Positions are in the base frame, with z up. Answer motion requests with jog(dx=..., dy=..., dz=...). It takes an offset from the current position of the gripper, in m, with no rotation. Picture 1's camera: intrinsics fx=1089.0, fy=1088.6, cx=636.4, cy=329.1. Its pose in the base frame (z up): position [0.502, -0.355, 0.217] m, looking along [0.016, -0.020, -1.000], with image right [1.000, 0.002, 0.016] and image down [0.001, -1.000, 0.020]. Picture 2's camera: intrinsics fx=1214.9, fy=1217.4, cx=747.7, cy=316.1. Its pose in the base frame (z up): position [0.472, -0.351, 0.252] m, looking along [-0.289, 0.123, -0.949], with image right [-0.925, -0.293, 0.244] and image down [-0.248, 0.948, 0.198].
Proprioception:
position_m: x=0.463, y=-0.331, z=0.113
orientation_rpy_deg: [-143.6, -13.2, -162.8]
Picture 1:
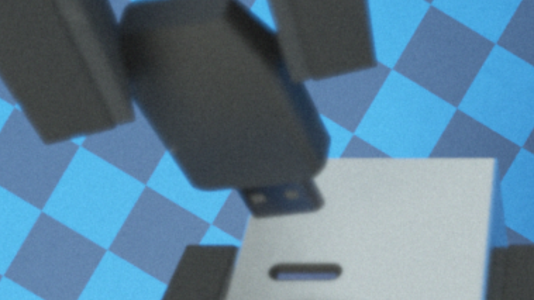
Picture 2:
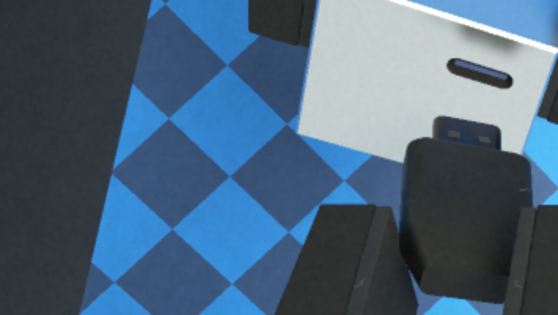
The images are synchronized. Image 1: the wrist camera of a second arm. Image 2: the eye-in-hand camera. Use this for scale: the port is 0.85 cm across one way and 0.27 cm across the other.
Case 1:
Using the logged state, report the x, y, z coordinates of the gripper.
x=0.463, y=-0.331, z=0.113
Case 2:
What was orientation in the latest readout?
[-143.6, -13.2, -162.8]
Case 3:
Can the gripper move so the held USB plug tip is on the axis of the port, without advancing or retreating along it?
jog(dx=0.000, dy=-0.001, dz=0.001)
